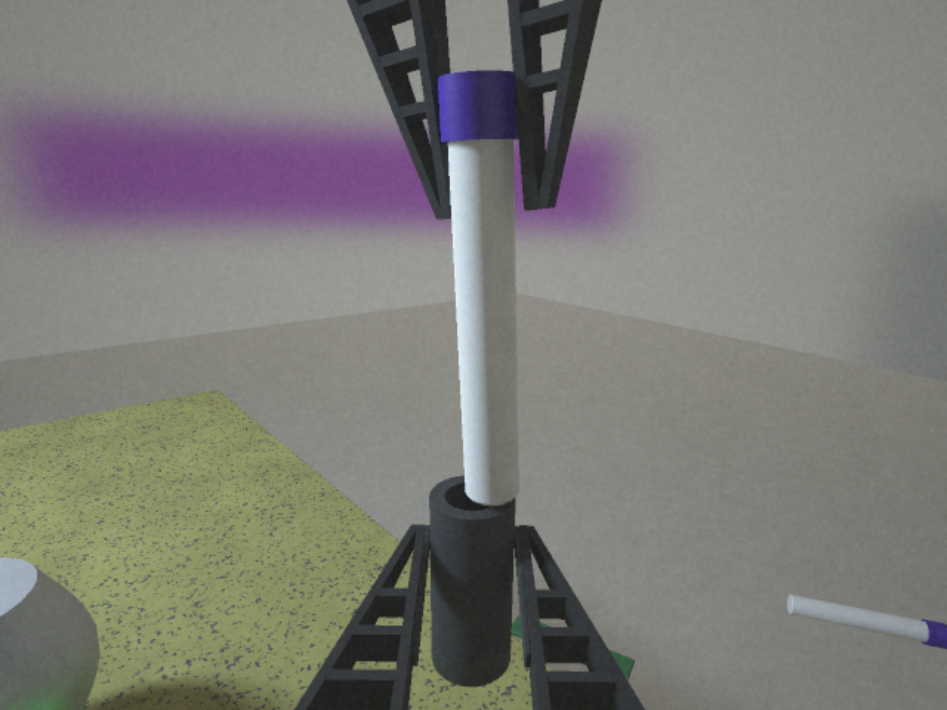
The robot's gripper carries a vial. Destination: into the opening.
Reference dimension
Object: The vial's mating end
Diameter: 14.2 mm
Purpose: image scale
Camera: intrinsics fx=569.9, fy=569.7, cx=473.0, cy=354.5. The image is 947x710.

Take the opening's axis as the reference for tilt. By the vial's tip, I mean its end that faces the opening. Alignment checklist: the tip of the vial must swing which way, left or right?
left
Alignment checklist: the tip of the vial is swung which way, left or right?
right
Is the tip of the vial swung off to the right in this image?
Yes.
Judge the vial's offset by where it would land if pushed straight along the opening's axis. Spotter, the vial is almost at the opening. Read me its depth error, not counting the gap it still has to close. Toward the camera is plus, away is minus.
+2 mm
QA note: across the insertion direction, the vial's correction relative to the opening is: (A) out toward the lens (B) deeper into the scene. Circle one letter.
B
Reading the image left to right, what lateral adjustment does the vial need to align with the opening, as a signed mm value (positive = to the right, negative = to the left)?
-5 mm
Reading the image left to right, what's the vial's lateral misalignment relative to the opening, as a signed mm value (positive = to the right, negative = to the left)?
+5 mm
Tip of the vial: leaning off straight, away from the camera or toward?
Away
